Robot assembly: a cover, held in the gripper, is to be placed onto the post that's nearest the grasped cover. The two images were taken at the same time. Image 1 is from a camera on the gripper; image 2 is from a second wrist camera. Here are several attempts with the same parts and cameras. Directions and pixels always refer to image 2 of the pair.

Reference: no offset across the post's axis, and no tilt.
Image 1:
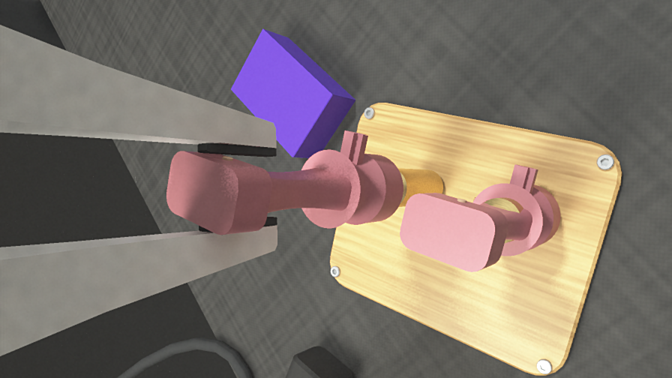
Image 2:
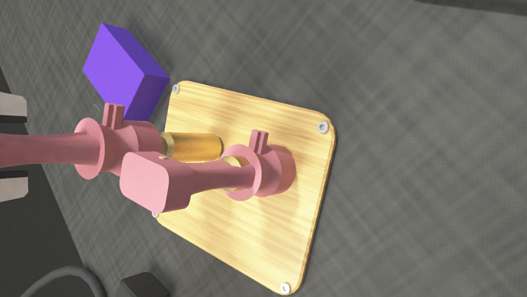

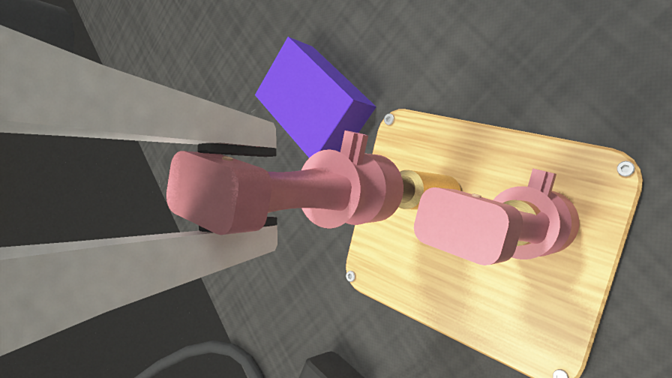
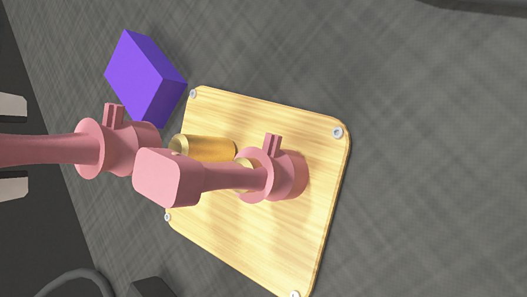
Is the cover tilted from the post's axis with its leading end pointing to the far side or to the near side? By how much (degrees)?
3° to the far side

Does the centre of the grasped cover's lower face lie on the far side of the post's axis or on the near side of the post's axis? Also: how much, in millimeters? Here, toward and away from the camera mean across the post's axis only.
3.4 mm to the far side

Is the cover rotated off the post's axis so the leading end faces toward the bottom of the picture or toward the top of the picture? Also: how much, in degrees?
3° up

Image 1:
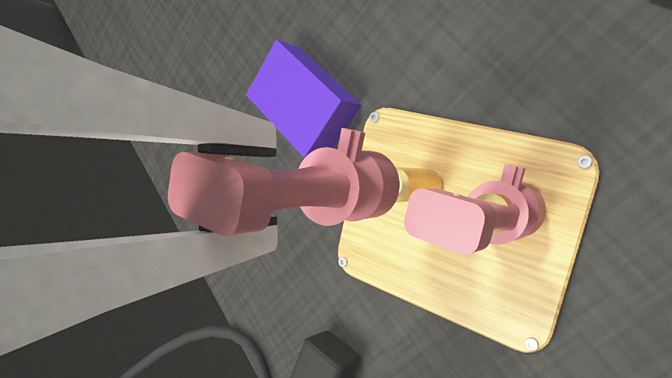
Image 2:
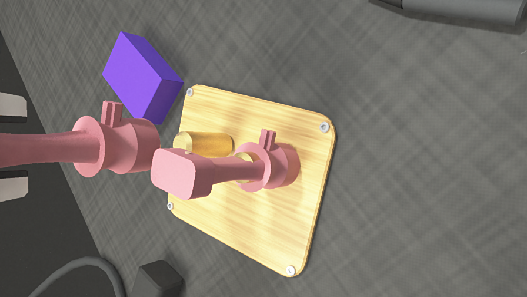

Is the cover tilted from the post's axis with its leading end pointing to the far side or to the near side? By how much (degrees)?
2° to the far side

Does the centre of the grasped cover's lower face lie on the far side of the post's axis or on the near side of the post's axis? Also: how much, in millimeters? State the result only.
7.2 mm to the near side

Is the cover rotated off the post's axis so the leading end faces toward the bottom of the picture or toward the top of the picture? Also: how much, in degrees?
1° up
